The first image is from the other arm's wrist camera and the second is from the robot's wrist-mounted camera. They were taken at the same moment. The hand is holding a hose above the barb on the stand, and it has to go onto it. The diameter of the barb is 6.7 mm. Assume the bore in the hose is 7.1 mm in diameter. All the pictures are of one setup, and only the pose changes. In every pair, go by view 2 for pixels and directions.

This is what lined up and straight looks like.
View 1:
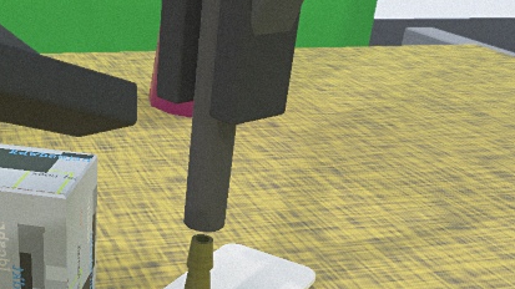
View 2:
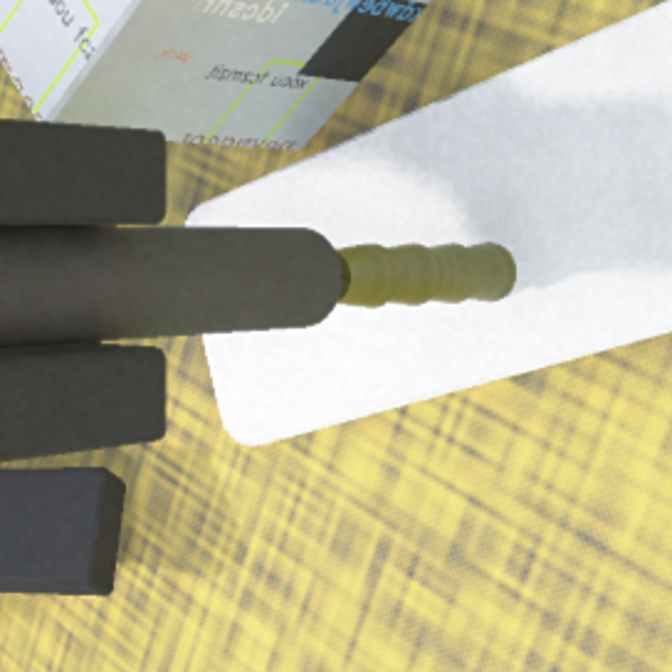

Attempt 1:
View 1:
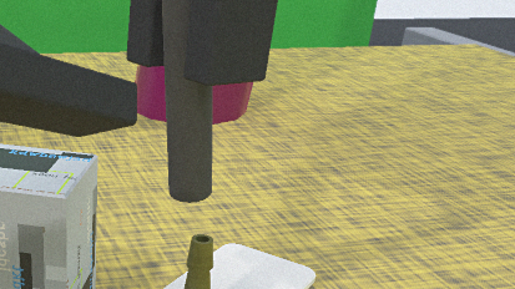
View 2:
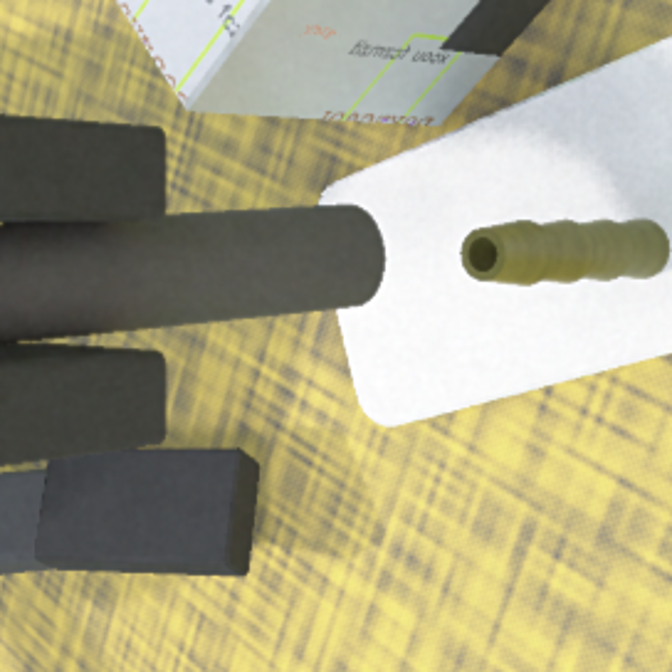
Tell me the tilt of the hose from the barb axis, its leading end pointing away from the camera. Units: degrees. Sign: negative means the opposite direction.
-10

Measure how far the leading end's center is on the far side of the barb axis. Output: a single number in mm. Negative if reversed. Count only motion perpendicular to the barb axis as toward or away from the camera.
5.1

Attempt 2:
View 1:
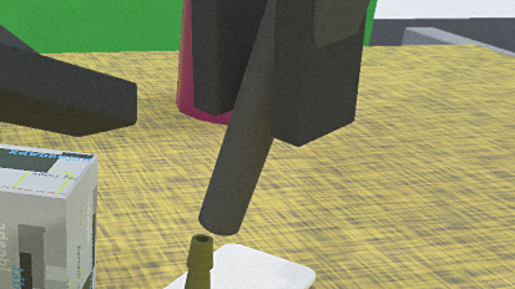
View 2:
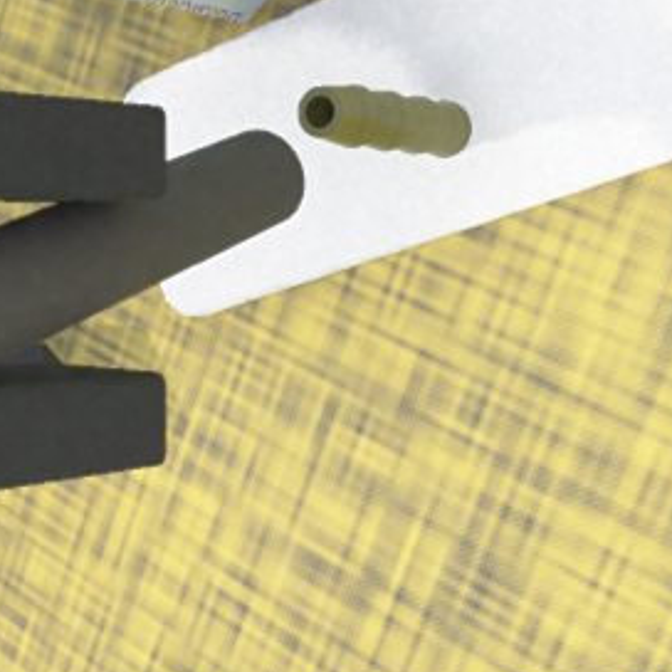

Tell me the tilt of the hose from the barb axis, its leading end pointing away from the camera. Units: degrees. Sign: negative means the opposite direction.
2

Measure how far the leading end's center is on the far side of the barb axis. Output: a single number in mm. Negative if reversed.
1.3

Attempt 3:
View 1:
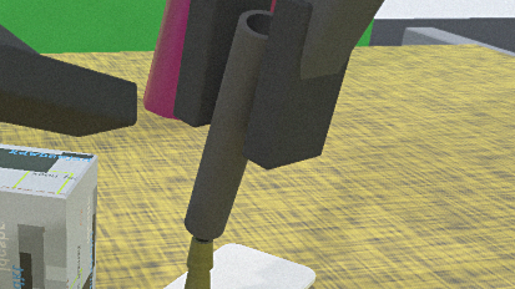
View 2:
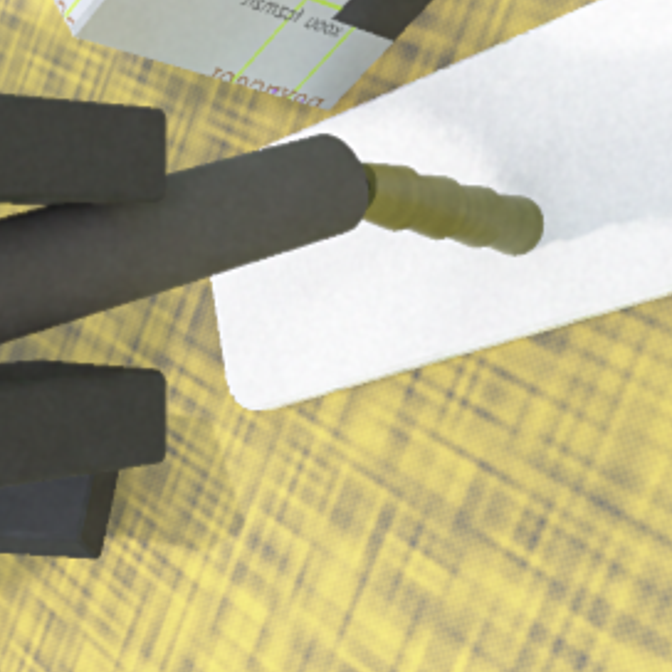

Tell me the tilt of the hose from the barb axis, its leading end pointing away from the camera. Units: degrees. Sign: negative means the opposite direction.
-4

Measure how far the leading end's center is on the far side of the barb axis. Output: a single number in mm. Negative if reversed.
-0.1

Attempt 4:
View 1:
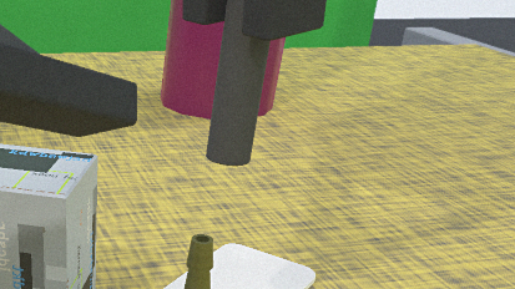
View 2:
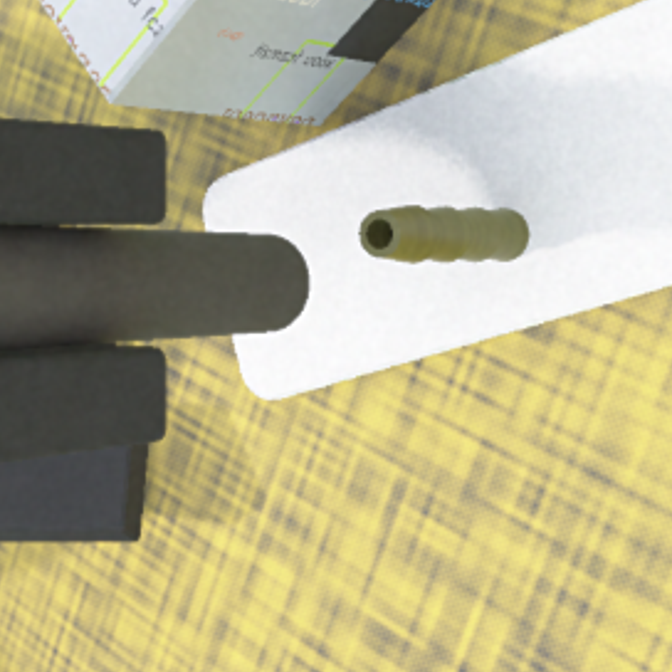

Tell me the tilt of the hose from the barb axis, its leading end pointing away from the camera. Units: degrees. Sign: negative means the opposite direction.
4

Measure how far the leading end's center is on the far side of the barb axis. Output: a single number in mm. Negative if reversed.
-0.3

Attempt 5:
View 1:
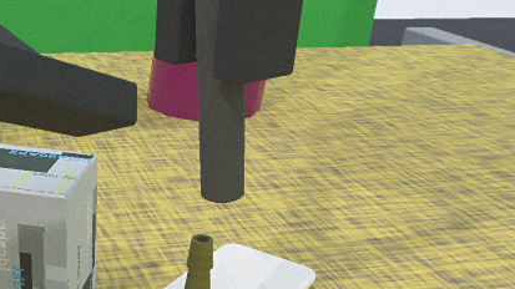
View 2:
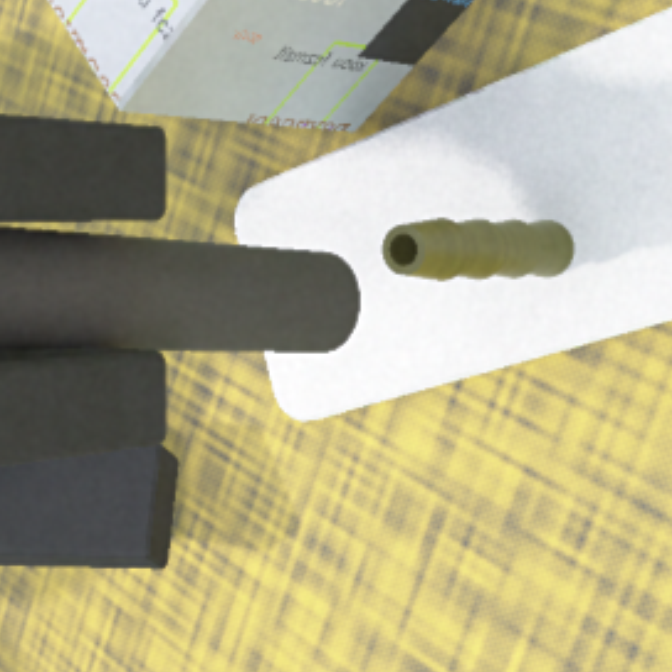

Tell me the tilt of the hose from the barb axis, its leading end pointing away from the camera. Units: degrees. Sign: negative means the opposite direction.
-6

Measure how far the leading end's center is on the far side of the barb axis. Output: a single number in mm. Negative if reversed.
0.3
